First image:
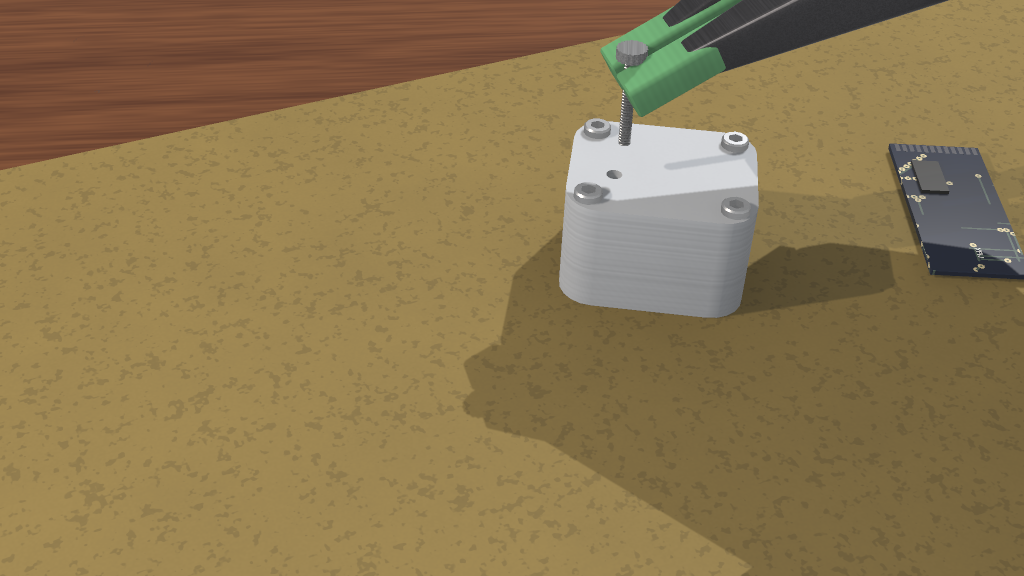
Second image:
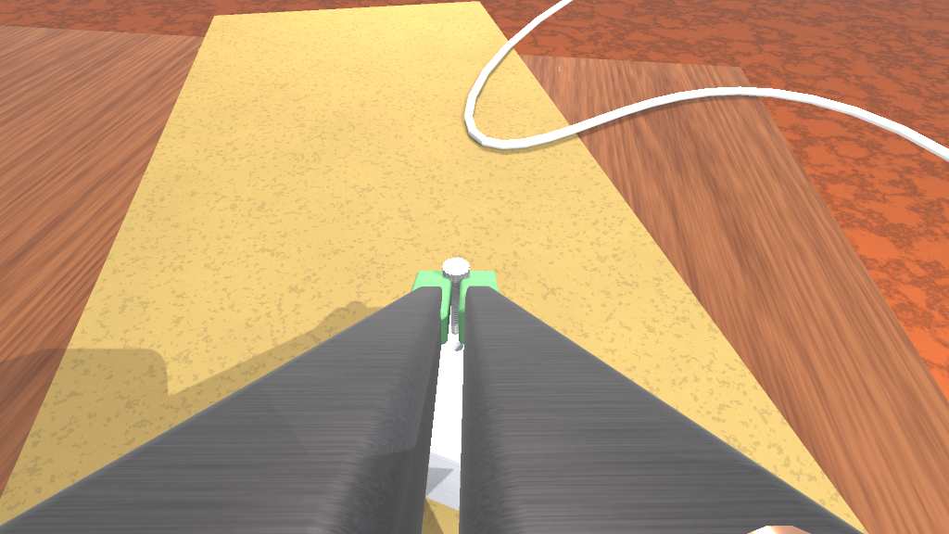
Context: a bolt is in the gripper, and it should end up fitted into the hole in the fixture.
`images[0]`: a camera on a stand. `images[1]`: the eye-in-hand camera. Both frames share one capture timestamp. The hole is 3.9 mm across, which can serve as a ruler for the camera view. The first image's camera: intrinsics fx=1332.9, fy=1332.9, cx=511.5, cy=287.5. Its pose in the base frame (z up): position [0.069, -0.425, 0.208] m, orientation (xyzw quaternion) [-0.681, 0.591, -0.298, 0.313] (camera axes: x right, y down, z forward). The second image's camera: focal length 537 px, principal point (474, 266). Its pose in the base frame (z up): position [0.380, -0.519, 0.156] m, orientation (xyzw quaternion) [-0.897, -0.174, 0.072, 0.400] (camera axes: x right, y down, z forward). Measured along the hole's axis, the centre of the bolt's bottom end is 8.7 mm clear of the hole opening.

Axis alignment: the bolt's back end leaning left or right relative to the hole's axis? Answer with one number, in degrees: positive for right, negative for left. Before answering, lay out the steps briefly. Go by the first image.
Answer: Tip at (624, 143)
20 mm back along its center line: (630, 68)
If it were straight, that would be at (632, 68)
The difference has a component of 1.5 px left
At about 4.41 px/mm, that's 1.5 / 4.41 = 0.3 mm
Its back end leans asin(0.3 / 20) = 1° that way, so its tip points right
Answer: -1
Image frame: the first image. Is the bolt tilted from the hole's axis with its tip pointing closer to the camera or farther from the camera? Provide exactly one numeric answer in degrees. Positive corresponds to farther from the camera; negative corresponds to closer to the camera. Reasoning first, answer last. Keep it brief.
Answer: Tip at (624, 143)
20 mm back along its center line: (630, 68)
If it were straight, that would be at (632, 68)
The difference has a component of 0.3 px farther from the camera
At about 2.18 px/mm, that's 0.3 / 2.18 = 0.1 mm
Its back end leans asin(0.1 / 20) = 0° that way
Answer: 0
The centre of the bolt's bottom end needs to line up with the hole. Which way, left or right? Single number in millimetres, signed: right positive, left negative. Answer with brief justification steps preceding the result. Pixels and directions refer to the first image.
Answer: Tip at (624, 143), hole at (614, 174)
Gap along the axis ≈ 8.7 mm
Pushed straight in, it lands at (621, 173)
Its miss has a component of 6.7 px right
Scale that way ≈ 4.16 px/mm
Offset = 6.7 / 4.16 = 1.6 mm
Answer: -1.6
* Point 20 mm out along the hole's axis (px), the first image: (621, 102)
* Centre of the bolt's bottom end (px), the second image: (456, 331)
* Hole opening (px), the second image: (457, 346)
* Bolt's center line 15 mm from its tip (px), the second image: (456, 294)
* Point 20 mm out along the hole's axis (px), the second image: (456, 300)
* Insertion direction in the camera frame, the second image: [-0.01, 0.74, 0.67]
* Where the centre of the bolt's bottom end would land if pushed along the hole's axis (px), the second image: (456, 350)
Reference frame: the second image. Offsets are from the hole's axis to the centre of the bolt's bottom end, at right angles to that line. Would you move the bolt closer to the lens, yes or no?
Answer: No
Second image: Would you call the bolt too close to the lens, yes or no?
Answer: Yes
